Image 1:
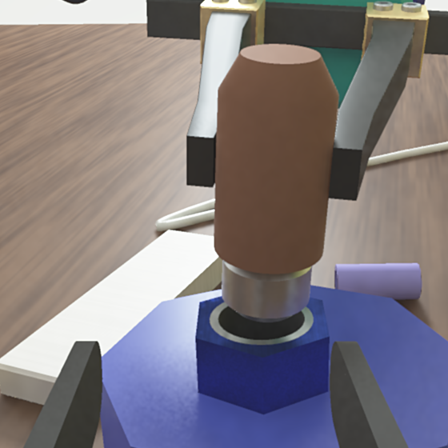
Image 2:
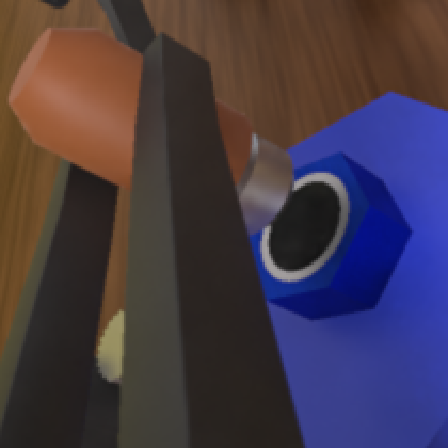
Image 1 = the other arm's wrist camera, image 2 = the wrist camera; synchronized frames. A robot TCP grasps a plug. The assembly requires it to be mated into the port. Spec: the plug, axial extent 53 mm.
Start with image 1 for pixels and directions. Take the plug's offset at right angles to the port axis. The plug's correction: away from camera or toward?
Away from the camera.
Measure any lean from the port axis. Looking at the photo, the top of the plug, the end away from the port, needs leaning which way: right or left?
left
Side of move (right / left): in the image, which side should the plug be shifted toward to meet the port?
Left
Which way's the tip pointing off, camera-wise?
Away from the camera.
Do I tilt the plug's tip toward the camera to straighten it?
Yes.
